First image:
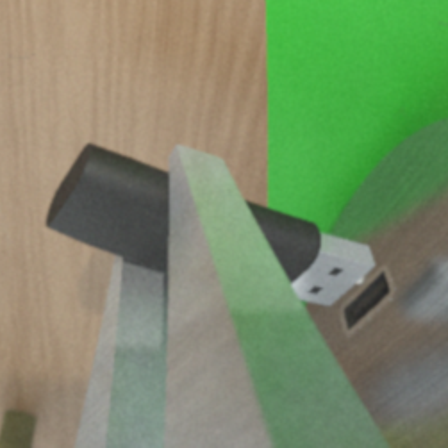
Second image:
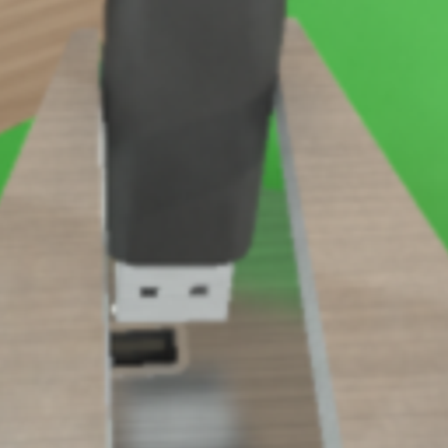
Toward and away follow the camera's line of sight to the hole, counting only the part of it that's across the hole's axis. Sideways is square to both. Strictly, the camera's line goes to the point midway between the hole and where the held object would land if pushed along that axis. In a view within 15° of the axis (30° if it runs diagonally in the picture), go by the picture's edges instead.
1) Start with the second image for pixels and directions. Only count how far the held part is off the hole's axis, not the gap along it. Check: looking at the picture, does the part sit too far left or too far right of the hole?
Too far right

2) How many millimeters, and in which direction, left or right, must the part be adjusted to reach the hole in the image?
6 mm, left

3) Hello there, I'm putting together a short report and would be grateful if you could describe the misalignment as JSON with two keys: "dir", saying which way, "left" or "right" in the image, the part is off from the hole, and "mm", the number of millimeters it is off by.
{"dir": "right", "mm": 6}

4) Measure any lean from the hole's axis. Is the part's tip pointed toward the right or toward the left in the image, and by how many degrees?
Toward the left, 4°

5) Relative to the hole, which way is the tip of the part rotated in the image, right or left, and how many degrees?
Left, 4 degrees

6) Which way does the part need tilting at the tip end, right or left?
Right
